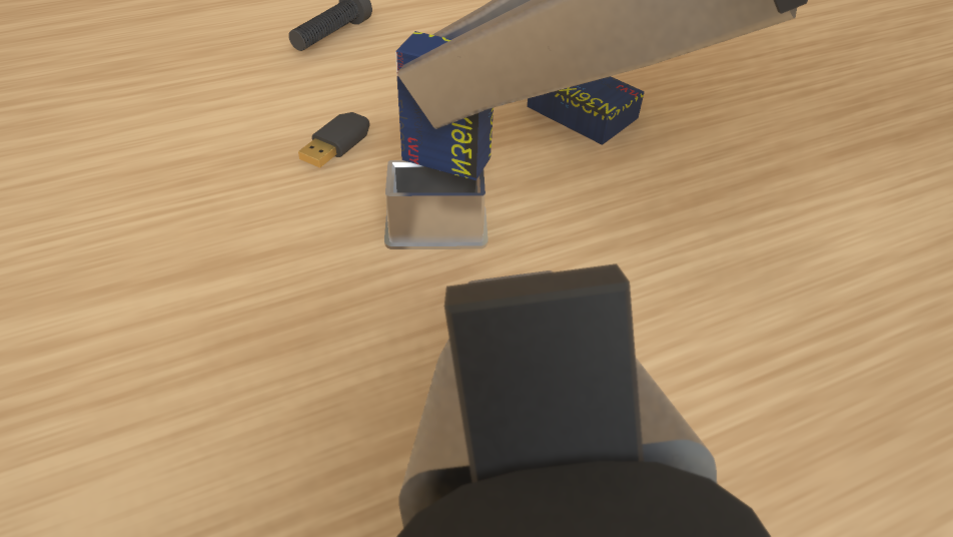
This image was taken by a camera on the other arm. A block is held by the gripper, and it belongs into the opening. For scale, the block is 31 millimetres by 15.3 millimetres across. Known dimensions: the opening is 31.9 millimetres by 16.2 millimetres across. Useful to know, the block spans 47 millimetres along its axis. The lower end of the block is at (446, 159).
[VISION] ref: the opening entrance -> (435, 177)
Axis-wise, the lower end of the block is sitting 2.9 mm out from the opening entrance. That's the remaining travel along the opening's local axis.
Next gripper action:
Turn the block 24 deg counterclockwise, as seen from its top. Shift the block 4 mm left and 7 mm to the near side. Then push it straight in.

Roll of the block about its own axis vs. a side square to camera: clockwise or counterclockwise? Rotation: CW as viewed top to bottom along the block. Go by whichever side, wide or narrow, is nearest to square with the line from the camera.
clockwise

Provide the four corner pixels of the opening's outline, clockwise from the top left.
(394, 164), (476, 164), (477, 191), (393, 191)

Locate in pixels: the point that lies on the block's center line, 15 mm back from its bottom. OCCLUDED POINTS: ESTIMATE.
(446, 127)

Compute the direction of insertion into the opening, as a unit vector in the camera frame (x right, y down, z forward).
[-0.03, 0.69, 0.72]

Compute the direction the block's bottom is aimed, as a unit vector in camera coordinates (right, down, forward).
[-0.03, 0.69, 0.72]

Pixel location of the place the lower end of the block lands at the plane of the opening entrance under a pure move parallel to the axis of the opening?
(446, 165)
